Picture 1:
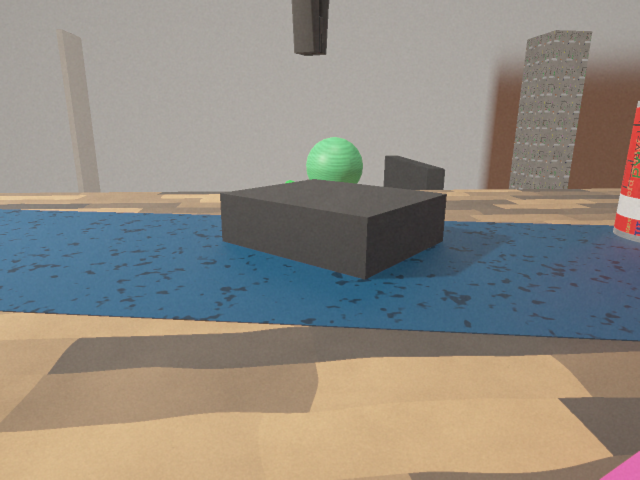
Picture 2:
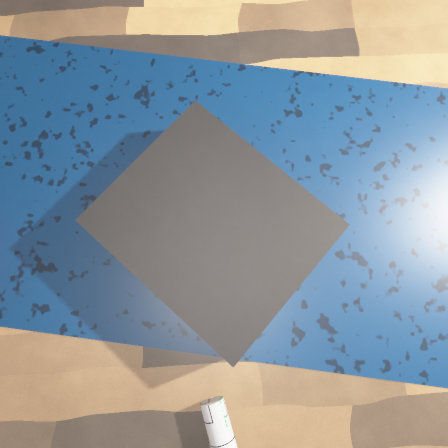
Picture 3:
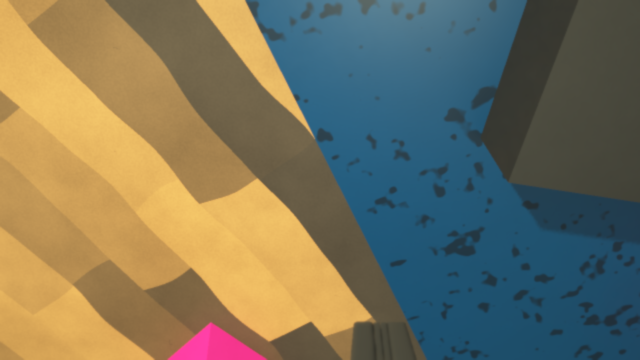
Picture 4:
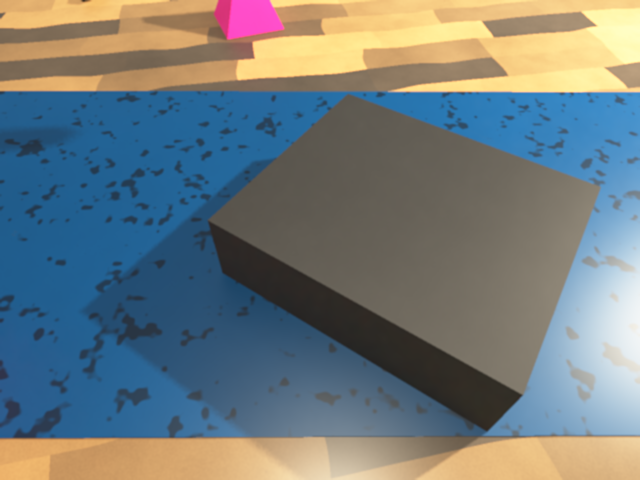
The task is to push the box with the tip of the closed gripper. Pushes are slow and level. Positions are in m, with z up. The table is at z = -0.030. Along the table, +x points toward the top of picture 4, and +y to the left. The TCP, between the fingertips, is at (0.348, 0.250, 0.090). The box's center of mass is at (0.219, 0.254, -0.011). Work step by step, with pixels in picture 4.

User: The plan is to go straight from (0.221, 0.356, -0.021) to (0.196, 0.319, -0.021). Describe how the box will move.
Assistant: Center of mass: (404, 231)
Path: (191, 240) to (264, 283)
Looking along the push, its line passes 0.055 m right of the center of mass.
Pushing on the right turns it counterclockwise.
Answer: It slides, and turns counterclockwise by about 10° (seen from above).
